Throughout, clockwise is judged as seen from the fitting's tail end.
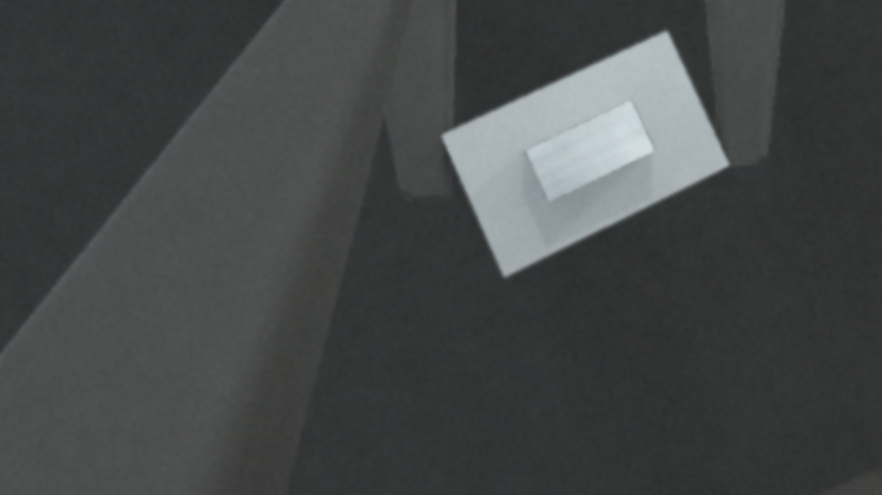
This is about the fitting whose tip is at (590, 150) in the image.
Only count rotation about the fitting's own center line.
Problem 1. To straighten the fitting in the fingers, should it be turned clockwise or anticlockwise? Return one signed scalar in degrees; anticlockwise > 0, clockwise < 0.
20
